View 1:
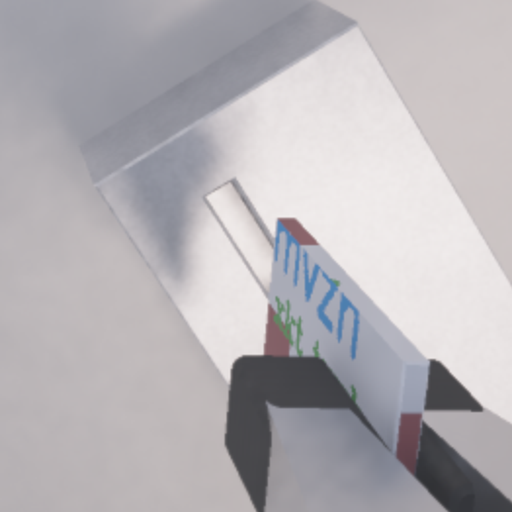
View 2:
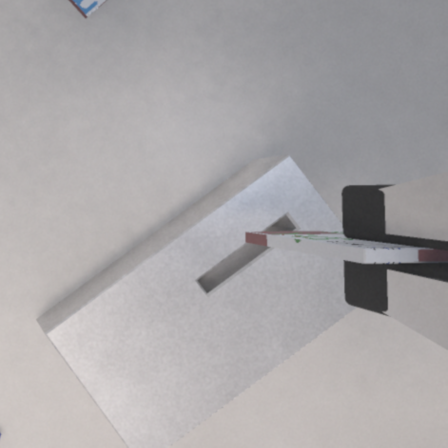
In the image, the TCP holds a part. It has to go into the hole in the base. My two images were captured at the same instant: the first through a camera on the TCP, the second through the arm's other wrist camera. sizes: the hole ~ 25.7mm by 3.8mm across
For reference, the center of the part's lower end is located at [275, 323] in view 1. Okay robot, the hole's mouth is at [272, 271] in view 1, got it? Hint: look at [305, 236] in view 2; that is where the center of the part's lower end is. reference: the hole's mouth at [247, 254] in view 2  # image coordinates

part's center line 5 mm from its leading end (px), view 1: [290, 344]
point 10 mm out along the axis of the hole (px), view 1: [297, 307]
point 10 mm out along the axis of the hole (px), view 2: [271, 258]
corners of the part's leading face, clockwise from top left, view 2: [244, 231], [366, 230], [366, 240], [244, 242]
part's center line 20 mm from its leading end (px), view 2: [384, 246]
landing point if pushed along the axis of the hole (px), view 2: [256, 231]
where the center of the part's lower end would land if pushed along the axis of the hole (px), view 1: [232, 254]
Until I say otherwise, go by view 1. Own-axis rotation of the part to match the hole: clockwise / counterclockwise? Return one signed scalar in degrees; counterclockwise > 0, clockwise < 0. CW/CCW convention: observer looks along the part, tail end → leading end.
+35
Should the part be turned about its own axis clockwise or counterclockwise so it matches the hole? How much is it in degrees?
35° counterclockwise
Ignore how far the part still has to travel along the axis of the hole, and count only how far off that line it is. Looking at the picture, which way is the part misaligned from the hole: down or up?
Up
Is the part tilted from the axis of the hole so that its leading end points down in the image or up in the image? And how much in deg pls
1° down
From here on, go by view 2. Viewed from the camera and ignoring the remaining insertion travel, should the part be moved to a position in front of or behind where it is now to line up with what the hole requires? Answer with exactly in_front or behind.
in_front
